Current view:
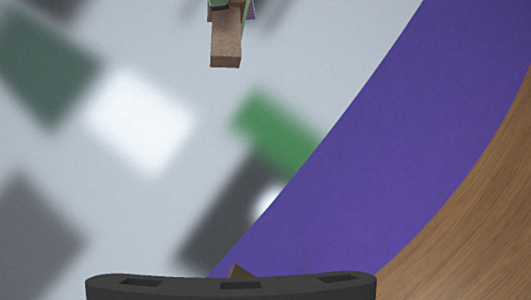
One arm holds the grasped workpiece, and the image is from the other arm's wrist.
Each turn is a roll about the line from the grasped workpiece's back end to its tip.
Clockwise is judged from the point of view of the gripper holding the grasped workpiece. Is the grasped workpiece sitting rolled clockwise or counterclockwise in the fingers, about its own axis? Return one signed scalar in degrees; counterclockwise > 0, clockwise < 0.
15
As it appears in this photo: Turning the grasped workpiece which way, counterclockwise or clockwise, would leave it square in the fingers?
counterclockwise
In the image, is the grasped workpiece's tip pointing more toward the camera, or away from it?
toward
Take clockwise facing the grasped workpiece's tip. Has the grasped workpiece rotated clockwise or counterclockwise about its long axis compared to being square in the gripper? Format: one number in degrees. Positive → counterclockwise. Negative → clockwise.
-15
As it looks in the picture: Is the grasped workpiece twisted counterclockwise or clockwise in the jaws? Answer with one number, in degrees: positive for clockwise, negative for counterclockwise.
15
